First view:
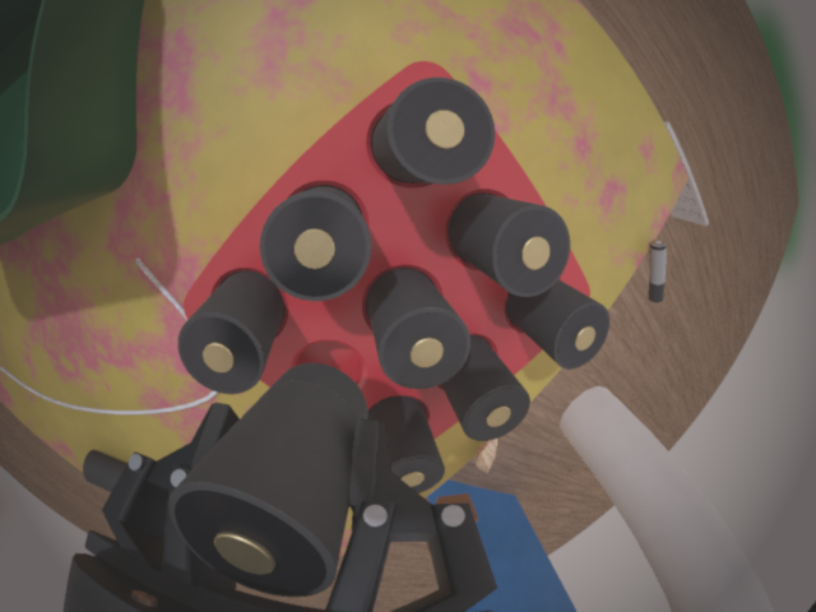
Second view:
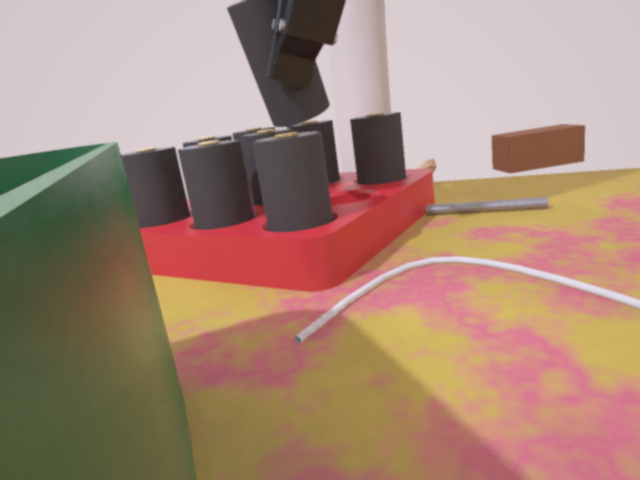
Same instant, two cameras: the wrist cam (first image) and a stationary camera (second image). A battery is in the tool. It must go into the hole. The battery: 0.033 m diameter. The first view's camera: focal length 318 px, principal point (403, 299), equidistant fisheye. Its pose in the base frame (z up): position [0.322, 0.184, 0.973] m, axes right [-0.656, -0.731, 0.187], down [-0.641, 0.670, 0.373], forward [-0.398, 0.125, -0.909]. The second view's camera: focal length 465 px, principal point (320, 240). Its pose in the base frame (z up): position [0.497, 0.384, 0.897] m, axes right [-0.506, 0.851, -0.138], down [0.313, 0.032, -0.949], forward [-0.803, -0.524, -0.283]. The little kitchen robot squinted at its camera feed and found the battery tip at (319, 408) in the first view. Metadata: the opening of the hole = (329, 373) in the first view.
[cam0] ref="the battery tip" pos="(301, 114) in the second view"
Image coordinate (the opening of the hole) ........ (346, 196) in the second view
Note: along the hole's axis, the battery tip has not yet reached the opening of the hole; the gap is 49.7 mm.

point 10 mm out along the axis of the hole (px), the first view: (328, 385)
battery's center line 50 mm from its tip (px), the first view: (264, 513)
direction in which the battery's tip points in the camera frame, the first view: [-0.01, -0.13, 0.99]
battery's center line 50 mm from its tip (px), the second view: (266, 18)
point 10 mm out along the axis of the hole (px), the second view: (344, 179)
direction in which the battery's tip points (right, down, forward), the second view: [0.32, 0.81, 0.50]
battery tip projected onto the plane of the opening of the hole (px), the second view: (314, 203)
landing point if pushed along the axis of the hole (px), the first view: (323, 337)

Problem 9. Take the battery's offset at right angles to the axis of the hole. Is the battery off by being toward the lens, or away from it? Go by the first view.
Toward the lens, 20.0 mm.

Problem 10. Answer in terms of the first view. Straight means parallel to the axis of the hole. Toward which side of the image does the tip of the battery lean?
Right

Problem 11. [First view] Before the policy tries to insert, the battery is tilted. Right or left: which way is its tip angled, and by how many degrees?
Right, 12.3 degrees

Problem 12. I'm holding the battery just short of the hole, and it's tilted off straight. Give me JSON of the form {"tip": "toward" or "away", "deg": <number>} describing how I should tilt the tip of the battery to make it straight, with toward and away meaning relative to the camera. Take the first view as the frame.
{"tip": "toward", "deg": 13.2}

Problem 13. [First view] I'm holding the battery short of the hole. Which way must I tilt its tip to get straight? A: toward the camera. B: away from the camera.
A

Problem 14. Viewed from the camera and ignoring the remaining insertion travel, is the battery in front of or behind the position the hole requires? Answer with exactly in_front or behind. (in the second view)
in_front

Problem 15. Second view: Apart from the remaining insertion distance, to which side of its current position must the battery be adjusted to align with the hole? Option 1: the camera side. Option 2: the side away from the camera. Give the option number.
2

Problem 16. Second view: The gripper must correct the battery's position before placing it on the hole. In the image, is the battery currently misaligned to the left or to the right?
To the left

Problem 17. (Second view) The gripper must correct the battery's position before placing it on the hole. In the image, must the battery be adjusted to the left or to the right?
To the right

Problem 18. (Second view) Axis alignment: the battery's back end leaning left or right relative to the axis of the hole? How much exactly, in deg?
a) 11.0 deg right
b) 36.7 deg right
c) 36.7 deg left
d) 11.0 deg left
d

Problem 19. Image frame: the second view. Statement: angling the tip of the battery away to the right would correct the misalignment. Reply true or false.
false
